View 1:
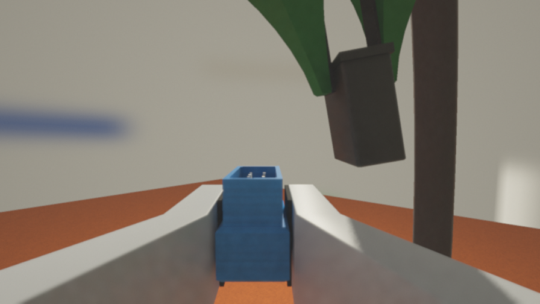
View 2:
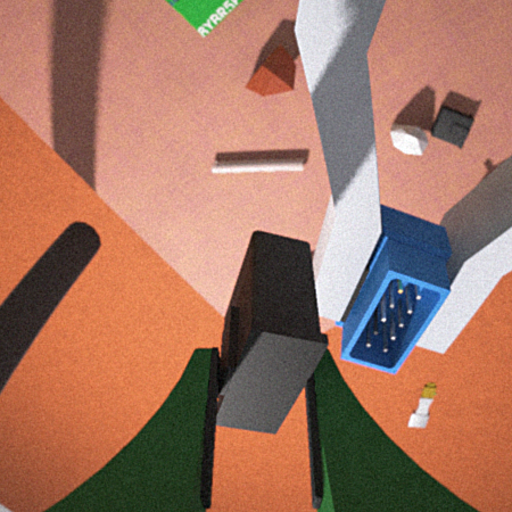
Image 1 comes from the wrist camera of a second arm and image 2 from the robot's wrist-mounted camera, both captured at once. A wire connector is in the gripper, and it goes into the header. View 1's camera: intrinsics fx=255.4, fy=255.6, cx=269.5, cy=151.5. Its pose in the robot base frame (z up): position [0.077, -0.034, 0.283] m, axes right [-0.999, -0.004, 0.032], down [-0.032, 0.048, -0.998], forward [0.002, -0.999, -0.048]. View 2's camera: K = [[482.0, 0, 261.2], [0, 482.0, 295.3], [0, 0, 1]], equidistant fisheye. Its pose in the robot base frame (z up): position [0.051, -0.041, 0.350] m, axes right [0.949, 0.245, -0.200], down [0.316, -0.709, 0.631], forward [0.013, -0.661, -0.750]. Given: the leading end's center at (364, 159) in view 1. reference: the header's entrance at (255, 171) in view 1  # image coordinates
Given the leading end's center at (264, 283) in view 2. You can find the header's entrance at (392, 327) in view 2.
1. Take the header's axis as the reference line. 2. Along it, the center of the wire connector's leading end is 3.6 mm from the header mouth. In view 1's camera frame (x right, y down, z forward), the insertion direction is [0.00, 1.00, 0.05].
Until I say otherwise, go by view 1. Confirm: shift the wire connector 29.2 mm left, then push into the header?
Not yet. Swing the wire connector's rear end 10° right, pivoting on its leading end. Then make that move, and push it straight in.

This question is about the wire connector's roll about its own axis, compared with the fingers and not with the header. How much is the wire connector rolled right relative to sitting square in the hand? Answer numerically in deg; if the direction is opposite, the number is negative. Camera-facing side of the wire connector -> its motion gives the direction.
-16
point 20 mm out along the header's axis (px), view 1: (255, 99)
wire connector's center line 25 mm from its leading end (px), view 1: (349, 64)
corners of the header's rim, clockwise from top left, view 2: (392, 276), (443, 294), (392, 369), (347, 356)
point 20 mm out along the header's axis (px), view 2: (395, 402)
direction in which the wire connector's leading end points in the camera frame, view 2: [0.00, -0.68, 0.73]
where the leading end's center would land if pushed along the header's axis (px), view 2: (267, 272)
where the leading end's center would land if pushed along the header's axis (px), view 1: (364, 172)

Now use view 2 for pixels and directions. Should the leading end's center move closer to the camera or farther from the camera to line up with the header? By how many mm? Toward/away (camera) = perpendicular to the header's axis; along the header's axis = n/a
farther, 12.0 mm

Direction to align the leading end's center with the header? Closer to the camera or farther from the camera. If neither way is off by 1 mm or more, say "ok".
farther
